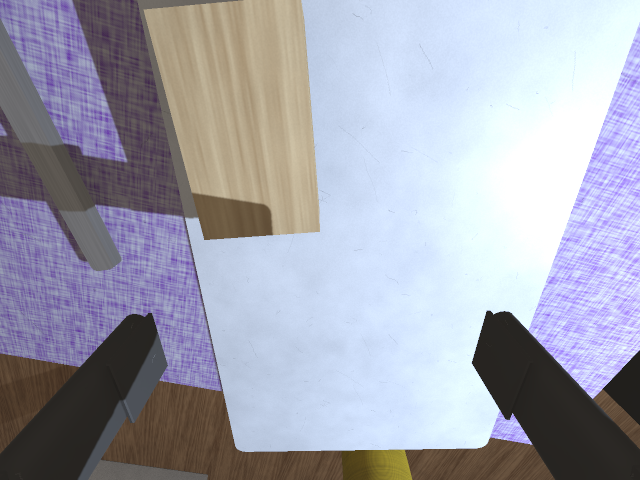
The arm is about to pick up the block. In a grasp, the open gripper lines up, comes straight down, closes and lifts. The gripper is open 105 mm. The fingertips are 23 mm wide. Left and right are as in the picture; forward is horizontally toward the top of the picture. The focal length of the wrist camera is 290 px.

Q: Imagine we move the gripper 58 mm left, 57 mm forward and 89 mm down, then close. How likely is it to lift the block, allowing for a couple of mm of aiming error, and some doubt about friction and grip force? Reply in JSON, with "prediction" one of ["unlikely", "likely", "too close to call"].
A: {"prediction": "unlikely"}
